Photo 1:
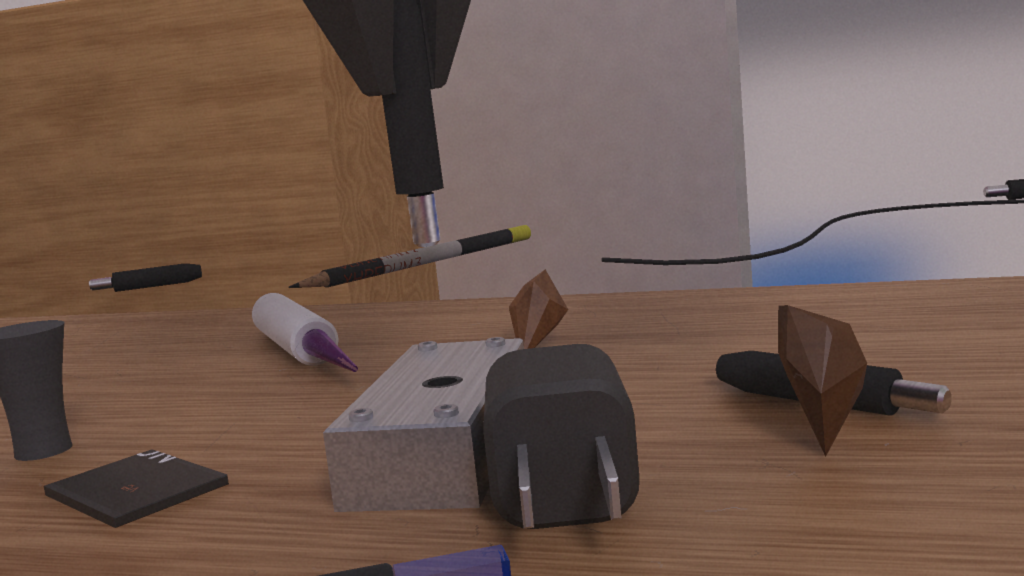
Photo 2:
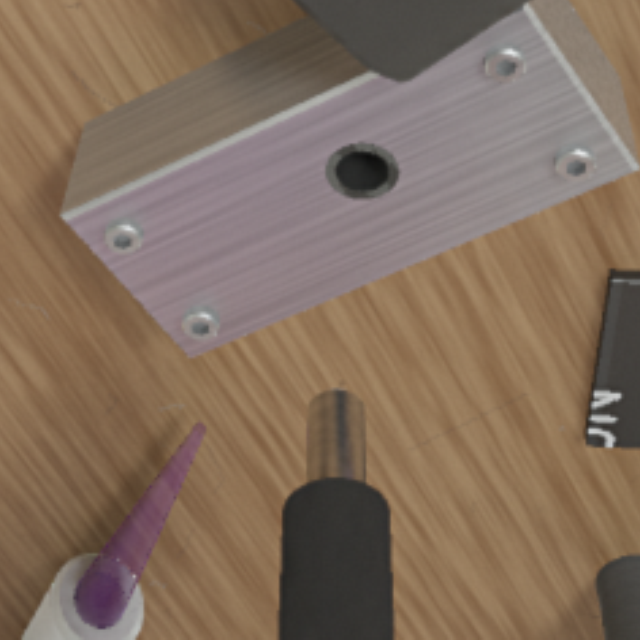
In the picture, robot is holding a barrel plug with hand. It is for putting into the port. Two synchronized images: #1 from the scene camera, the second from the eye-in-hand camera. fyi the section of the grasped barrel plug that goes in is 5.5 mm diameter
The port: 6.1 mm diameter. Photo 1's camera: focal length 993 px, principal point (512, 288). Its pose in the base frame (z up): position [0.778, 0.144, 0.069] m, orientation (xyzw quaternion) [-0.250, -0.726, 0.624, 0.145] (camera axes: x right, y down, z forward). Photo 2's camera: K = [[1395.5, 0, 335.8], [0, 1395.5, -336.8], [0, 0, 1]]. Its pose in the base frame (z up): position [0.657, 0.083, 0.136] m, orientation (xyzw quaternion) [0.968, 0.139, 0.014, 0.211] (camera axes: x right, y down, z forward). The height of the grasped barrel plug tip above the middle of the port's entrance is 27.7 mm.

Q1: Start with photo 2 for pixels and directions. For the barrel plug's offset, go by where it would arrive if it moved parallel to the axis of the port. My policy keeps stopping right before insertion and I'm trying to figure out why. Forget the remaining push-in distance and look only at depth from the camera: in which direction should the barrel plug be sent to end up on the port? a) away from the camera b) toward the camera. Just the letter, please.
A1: b
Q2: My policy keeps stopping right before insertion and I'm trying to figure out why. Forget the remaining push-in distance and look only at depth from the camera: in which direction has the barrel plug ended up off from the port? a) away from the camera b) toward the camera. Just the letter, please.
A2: a
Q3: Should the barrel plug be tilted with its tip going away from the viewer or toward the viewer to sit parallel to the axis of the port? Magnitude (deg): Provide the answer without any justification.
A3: 0 degrees
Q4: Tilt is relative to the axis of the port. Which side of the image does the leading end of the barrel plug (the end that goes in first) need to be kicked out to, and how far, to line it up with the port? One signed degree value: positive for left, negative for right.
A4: -2°
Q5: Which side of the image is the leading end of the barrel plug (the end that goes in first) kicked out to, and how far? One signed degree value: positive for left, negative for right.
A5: 2°
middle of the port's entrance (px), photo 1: (442, 381)
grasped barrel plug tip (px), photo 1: (427, 245)
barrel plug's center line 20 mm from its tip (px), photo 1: (413, 145)
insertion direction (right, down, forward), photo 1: [0.10, 0.98, 0.18]
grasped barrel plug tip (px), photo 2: (336, 402)
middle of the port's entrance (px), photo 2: (362, 171)
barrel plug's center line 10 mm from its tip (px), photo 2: (336, 502)
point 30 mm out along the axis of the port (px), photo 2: (358, 410)
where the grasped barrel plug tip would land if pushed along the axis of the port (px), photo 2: (343, 183)
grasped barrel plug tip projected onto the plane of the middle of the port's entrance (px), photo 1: (443, 378)
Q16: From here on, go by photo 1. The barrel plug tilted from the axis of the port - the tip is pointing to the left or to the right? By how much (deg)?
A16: right, 1 degree
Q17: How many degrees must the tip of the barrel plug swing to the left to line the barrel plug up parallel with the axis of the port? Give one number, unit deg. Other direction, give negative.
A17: 1
